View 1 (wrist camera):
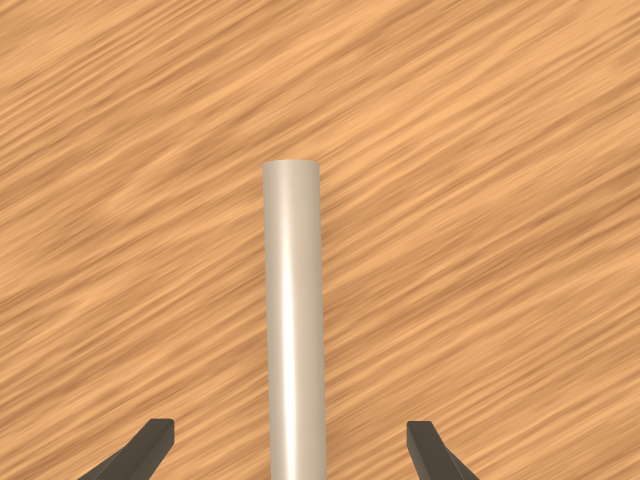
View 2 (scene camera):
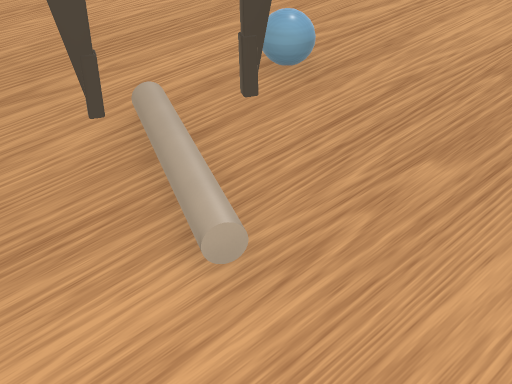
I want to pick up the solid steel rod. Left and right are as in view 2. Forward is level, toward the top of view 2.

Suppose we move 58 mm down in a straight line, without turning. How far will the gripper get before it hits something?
About 42 mm
